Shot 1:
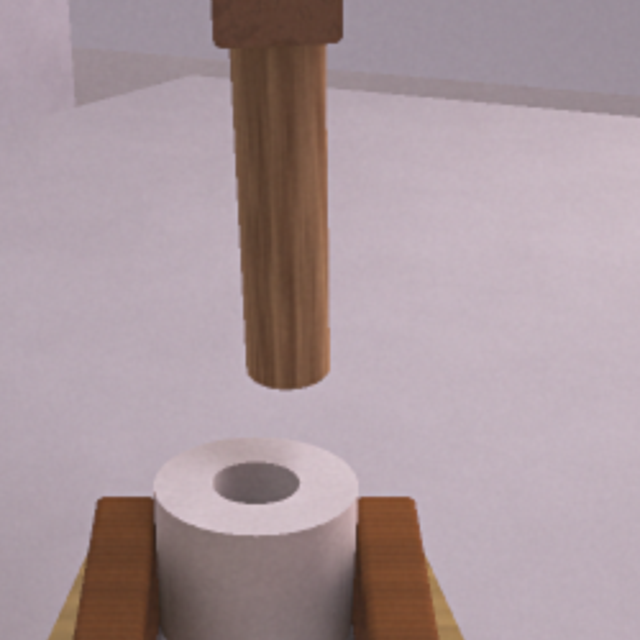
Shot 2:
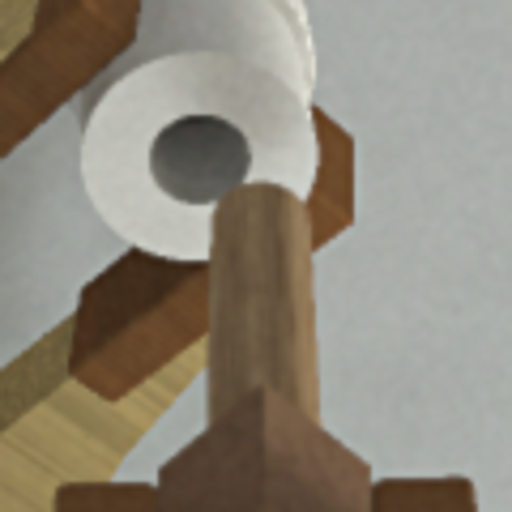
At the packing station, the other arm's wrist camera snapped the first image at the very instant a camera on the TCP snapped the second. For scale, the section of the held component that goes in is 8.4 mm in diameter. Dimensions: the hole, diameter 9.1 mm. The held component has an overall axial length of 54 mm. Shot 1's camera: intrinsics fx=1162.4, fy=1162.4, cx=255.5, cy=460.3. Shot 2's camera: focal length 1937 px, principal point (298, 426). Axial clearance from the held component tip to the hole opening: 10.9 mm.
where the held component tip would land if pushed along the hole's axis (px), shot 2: (250, 158)
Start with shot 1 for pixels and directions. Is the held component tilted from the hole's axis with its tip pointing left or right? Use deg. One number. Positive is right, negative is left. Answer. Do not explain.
2
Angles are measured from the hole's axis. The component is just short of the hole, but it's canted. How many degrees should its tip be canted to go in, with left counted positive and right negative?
+2°
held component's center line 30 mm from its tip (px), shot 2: (263, 440)
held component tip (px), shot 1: (288, 372)
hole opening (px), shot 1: (256, 482)
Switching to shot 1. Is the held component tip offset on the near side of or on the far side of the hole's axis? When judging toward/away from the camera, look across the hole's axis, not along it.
far side
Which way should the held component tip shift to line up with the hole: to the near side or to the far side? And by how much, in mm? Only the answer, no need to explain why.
near side, 3 mm
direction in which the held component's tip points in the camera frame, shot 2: [-0.02, -0.61, 0.79]
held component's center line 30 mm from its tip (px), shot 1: (278, 65)
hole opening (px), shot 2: (199, 160)
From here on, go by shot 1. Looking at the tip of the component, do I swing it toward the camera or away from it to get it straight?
Toward
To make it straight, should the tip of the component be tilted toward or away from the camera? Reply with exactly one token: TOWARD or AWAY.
TOWARD
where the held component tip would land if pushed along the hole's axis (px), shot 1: (287, 468)
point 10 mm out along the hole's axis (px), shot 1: (256, 393)
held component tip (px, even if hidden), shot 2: (260, 222)
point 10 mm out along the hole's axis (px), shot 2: (206, 218)
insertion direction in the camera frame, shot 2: [-0.09, -0.60, 0.79]
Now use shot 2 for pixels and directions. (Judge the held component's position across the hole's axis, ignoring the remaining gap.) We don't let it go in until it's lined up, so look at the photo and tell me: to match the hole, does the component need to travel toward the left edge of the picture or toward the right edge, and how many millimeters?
Toward the left edge, 4 mm
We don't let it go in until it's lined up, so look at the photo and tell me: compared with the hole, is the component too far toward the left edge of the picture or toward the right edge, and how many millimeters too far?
Toward the right edge, 4 mm
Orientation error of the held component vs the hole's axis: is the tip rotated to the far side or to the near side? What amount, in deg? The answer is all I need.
0 degrees
